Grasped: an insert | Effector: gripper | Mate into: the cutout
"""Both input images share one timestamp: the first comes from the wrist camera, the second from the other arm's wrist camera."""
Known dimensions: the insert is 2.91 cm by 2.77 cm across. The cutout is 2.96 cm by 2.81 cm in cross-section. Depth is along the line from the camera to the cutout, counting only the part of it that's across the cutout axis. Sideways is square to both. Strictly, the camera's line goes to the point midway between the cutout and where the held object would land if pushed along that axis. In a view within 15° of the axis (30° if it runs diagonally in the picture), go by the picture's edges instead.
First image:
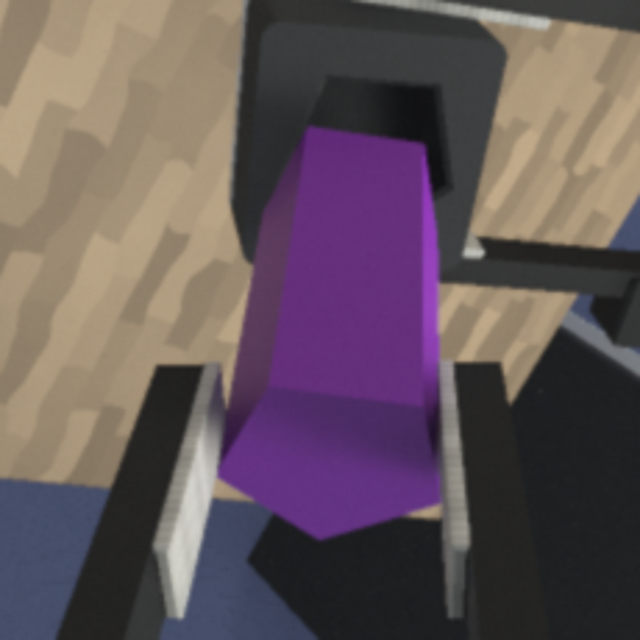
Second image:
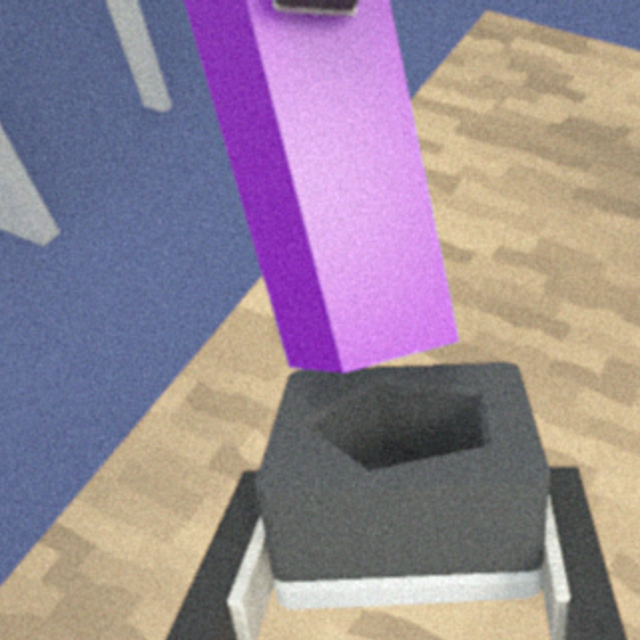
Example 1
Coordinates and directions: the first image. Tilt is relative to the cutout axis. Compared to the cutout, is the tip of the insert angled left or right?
Right.
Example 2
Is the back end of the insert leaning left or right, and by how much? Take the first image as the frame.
Left, 17°
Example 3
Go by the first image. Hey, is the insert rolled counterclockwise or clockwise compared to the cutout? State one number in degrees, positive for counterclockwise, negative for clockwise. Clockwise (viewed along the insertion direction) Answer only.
+1
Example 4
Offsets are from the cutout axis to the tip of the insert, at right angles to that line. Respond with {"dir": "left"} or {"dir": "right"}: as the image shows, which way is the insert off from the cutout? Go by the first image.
{"dir": "left"}
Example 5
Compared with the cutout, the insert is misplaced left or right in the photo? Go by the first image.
Left
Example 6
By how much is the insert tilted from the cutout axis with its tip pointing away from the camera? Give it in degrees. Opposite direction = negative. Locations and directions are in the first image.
-1
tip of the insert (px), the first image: (354, 201)
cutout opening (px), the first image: (371, 158)
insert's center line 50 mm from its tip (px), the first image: (336, 425)
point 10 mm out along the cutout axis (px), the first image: (385, 183)
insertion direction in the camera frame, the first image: [-0.23, -0.59, 0.78]
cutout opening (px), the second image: (404, 417)
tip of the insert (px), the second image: (380, 348)
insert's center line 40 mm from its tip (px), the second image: (315, 76)
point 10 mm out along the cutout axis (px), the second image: (400, 361)
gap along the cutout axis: 10.4 mm
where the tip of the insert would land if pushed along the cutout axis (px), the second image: (385, 405)
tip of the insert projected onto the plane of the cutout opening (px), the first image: (341, 174)
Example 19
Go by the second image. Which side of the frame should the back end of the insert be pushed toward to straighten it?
Right
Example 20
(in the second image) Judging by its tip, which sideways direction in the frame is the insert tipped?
Right
